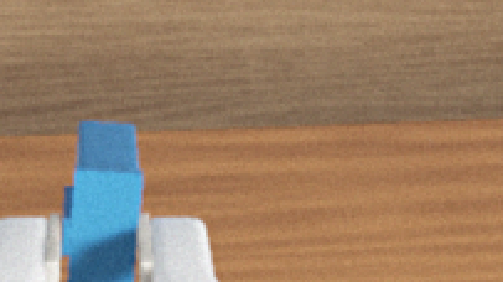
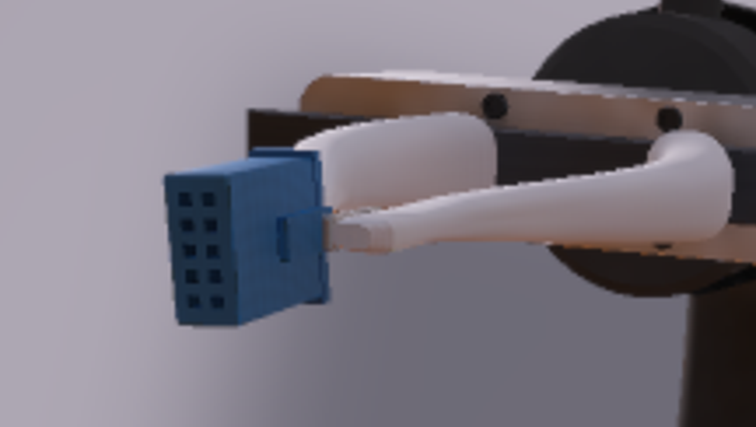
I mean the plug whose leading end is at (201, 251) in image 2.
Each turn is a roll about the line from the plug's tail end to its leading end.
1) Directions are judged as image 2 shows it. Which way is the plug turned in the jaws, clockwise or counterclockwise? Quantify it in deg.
Counterclockwise, 4°
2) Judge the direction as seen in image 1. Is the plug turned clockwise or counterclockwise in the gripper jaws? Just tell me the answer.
Clockwise
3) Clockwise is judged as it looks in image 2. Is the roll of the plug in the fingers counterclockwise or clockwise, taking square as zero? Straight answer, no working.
Counterclockwise
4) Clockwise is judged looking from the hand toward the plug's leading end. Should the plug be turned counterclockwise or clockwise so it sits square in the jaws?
Counterclockwise
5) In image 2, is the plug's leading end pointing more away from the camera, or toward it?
Toward
